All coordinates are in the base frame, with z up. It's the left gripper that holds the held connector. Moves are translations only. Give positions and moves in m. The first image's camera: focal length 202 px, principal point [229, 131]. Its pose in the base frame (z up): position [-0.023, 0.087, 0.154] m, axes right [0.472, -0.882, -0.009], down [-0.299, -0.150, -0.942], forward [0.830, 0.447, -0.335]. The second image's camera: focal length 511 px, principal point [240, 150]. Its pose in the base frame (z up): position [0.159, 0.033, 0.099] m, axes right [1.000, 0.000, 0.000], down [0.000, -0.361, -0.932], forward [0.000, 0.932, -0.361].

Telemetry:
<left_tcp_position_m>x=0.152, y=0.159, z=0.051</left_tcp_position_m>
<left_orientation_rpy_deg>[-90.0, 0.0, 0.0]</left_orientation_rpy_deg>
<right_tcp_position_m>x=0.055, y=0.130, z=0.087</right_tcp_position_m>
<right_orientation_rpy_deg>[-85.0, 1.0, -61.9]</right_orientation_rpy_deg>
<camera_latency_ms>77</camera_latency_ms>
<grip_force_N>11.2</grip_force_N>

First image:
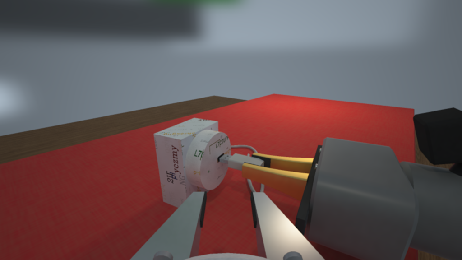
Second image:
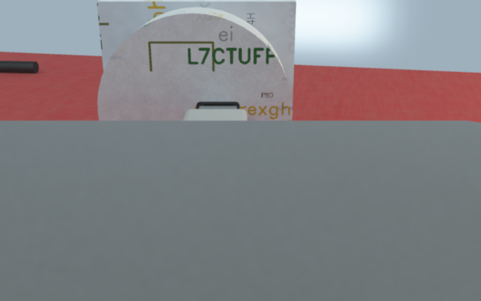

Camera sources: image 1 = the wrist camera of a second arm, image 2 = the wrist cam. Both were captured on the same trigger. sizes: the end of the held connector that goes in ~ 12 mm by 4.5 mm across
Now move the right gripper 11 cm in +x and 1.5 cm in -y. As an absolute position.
x=0.165, y=0.115, z=0.087
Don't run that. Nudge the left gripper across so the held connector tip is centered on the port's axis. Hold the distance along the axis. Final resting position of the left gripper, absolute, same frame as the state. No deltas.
x=0.152, y=0.159, z=0.051
